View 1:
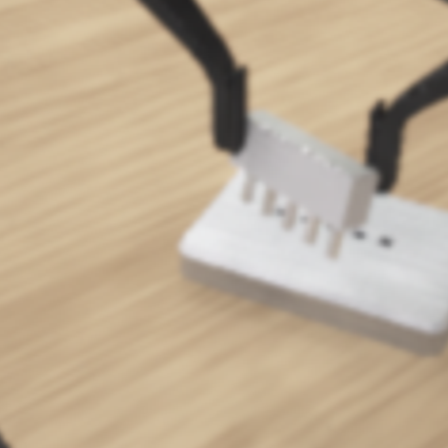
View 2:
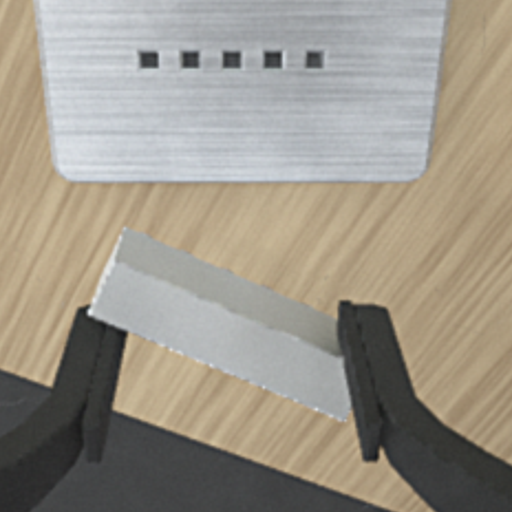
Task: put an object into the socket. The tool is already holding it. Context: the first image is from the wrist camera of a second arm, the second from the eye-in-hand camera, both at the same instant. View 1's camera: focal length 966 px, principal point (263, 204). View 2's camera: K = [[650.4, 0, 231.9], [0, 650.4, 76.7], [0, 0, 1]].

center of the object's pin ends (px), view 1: (287, 228)
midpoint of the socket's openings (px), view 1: (333, 226)
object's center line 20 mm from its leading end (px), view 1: (302, 155)
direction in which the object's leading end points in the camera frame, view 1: [-0.18, 0.90, 0.40]
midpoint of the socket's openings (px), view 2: (232, 60)
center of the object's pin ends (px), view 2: (224, 275)
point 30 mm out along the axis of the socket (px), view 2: (232, 130)
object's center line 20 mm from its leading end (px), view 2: (230, 330)
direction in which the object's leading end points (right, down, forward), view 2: [-0.06, -0.11, 0.99]
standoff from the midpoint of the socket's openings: 22.3 mm
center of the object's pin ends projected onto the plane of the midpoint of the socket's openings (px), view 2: (226, 206)
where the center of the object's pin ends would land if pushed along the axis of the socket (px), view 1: (284, 294)

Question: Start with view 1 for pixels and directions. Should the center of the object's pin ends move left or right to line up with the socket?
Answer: right

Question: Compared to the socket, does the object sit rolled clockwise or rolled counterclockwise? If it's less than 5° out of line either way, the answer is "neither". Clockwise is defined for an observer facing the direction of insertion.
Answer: clockwise

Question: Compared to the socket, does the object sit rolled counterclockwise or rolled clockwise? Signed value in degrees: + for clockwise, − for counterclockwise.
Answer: 25.9

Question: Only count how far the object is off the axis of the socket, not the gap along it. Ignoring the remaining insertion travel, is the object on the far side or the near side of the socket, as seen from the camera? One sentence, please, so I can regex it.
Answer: It is on the near side.

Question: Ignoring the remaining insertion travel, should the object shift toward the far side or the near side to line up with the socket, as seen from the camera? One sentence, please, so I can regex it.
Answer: It should shift toward the far side.

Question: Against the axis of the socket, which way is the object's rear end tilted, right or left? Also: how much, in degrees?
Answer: right, 8.3°

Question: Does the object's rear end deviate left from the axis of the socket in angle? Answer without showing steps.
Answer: no

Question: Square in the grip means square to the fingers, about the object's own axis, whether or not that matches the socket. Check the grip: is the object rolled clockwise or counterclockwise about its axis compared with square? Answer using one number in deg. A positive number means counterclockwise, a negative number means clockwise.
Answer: -25.5

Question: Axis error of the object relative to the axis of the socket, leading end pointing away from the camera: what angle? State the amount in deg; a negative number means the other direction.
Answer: -13.6

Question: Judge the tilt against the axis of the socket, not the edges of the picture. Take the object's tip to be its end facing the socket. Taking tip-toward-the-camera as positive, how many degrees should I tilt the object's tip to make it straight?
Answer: -13.6 degrees

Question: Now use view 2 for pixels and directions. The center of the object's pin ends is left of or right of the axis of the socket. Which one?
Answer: left

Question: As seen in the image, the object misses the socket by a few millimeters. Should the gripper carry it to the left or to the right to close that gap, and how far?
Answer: To the right, 1.0 mm

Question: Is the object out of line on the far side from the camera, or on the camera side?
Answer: On the far side from the camera, 32.9 mm.

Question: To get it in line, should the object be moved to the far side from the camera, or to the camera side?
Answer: To the camera side, 32.9 mm.
